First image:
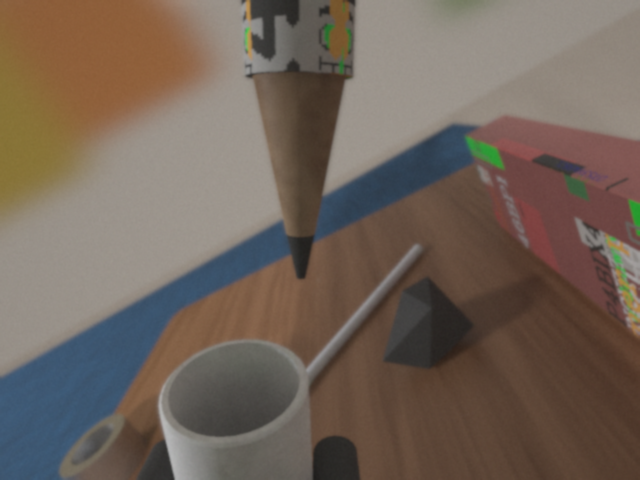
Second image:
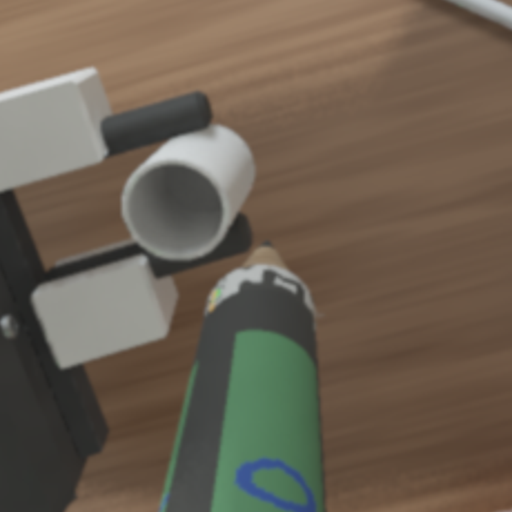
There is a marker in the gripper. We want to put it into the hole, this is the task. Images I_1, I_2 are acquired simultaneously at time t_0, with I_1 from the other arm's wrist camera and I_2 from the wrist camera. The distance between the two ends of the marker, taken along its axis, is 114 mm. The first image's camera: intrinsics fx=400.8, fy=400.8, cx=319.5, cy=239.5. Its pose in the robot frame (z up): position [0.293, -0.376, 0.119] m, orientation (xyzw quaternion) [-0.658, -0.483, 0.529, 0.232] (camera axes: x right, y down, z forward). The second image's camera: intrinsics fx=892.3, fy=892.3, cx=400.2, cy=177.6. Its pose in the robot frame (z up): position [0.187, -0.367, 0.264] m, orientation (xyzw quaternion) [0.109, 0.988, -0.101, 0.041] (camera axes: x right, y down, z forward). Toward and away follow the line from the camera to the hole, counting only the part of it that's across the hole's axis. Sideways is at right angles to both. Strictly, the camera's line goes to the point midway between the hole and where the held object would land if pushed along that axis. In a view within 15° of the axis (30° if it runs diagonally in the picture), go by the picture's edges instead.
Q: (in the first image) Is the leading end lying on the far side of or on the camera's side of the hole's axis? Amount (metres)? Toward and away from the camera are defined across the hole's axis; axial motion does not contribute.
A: 0.016 m to the far side

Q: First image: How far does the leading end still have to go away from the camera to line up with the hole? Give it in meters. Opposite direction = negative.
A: -0.016

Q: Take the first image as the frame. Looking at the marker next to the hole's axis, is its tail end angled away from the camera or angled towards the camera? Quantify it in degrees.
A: 6 degrees away

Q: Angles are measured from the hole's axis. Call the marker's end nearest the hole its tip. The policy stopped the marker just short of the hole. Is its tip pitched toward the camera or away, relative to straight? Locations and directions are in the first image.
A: Its tip is pitched toward the camera.

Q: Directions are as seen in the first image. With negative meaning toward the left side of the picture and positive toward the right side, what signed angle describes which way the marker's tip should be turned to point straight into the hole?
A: +3°

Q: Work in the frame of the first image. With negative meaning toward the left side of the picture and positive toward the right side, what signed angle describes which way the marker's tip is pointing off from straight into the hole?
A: -3°

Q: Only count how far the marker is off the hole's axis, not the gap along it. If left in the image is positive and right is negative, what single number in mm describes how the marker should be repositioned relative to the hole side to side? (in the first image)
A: +12 mm

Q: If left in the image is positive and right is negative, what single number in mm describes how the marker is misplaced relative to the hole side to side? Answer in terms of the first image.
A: -12 mm

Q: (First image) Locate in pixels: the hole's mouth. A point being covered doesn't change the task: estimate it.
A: [235, 382]

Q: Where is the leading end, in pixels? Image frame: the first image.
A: [301, 277]

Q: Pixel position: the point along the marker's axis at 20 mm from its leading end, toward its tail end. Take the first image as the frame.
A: [300, 170]

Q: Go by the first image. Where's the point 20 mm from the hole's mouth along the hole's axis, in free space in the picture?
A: [220, 266]

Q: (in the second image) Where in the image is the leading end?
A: [266, 244]

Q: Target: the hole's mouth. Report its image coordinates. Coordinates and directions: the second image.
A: [175, 209]

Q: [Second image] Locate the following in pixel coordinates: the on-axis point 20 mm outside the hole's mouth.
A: [149, 241]

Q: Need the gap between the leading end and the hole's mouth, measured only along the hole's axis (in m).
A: 0.008

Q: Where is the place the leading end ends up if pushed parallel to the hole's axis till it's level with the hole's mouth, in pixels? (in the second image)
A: [272, 231]

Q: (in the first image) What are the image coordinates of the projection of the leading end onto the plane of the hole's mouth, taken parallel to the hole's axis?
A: [302, 315]
